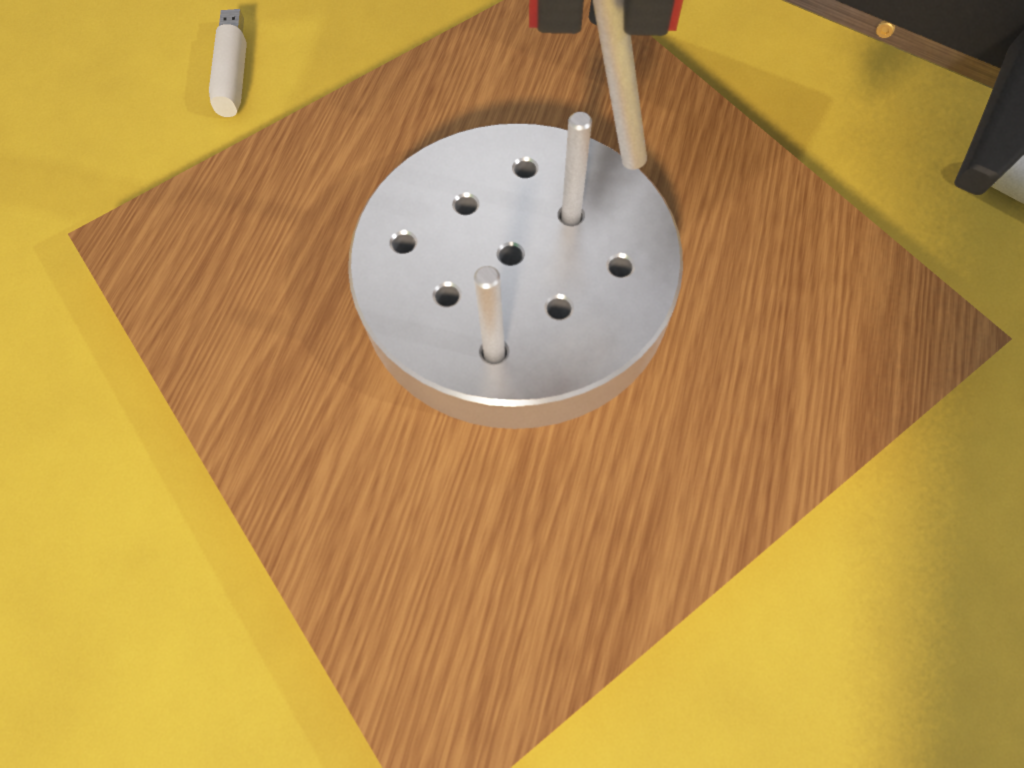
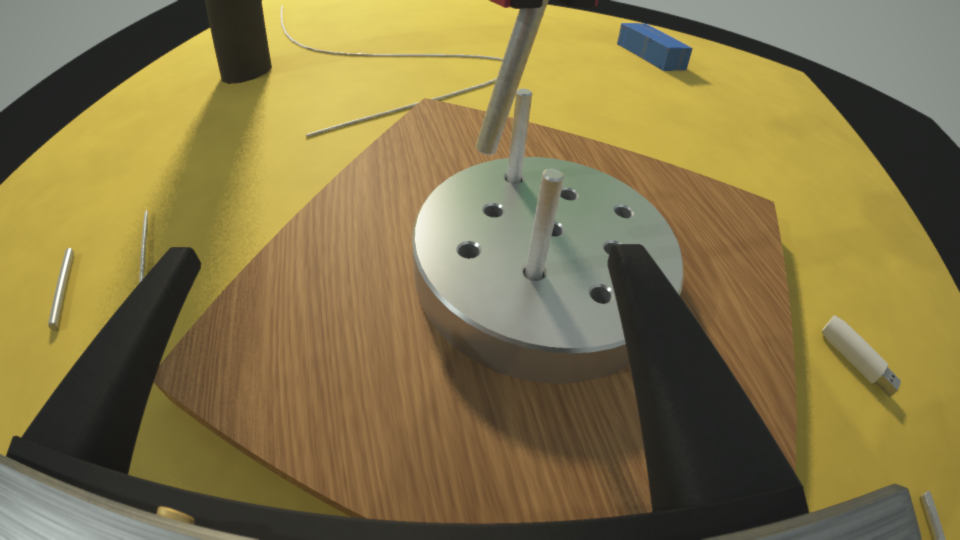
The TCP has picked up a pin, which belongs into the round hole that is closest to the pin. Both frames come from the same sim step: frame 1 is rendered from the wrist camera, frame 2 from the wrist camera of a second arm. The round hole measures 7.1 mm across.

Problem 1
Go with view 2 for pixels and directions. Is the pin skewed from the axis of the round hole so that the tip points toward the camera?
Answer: Yes

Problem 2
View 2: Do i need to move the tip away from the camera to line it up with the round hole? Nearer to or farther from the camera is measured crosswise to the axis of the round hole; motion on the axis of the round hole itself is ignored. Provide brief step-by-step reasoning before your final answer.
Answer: View 2: tip at (485, 150), round hole at (468, 249)
View 1: tip at (634, 161), round hole at (620, 265)
Let g be the gap along the axis, d the offset away from view 2's camera, and s the offset to the right in view 2
s ≈ 2.9 mm
In view 2 it looks 27.3 mm out along the axis: 0.71 g + 0.7 d - 0.01 s = 27.3
In view 1 it looks 24.8 mm out along the axis: 0.56 g - 0.79 d + 0.26 s = 24.8
Solving: g = 40.3 mm, d = -1.9 mm
Answer: Yes
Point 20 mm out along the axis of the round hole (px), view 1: (630, 223)
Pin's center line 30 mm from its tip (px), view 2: (519, 48)
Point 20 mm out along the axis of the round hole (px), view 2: (471, 203)
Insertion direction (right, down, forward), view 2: [-0.05, 0.68, 0.73]
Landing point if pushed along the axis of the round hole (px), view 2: (477, 254)
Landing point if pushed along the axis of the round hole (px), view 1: (615, 256)

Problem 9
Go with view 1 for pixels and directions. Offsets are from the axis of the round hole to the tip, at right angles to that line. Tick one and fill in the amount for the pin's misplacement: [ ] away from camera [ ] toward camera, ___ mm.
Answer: Away from camera, 2.7 mm

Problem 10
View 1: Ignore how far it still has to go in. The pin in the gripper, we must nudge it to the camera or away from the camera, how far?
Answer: To the camera, 2.7 mm.

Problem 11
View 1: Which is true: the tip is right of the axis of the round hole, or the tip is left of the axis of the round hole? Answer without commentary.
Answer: Left

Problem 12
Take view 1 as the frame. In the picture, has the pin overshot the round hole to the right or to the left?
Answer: It has overshot to the left.
